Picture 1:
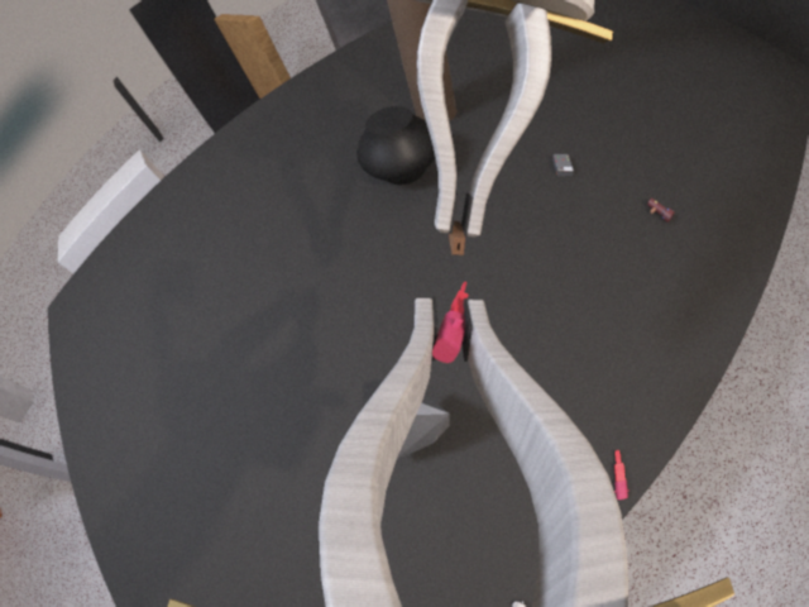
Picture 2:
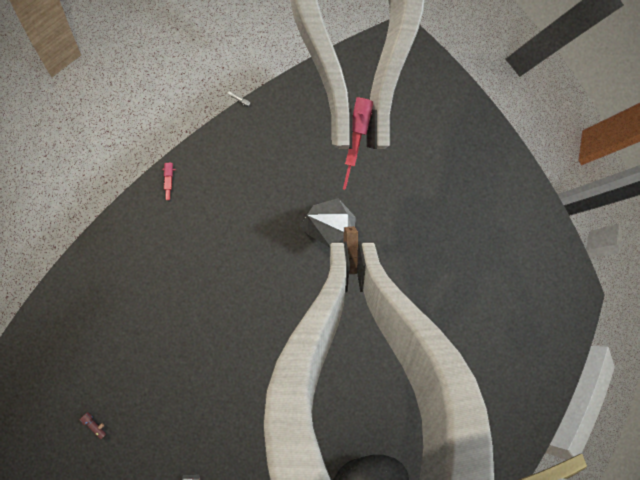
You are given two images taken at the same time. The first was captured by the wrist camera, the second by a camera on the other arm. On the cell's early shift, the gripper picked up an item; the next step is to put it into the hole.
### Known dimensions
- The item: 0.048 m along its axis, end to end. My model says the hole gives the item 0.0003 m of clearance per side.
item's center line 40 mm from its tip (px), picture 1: (449, 337)

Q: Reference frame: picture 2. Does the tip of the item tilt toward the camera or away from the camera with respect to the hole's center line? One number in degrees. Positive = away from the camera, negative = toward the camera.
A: -3
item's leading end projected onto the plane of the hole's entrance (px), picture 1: (459, 265)
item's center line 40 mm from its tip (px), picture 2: (361, 114)
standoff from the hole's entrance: 18.8 mm
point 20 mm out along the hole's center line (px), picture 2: (351, 190)

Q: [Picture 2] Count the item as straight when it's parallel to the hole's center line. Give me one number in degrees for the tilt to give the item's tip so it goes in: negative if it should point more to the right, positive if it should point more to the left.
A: -13°

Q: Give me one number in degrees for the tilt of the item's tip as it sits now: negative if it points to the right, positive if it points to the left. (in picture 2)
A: +13°
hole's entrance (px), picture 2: (350, 228)
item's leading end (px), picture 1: (463, 284)
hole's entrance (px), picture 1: (458, 246)
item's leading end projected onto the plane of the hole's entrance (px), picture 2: (344, 223)
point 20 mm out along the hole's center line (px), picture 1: (463, 266)

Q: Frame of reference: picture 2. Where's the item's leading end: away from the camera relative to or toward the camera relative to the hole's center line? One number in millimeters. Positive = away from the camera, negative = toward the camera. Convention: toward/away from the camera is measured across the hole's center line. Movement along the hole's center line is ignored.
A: 9.8

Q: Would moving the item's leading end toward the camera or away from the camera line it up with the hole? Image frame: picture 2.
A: toward
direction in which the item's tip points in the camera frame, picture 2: [-0.21, 0.93, 0.31]
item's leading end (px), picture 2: (344, 188)

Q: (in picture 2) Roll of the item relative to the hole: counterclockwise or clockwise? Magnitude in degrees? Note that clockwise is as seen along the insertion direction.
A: Can't tell exactly from this view: probably between 43° clockwise and 5° clockwise. A closer look or another angle would help.

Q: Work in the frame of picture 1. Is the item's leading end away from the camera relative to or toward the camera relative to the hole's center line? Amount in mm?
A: away, 10.3 mm
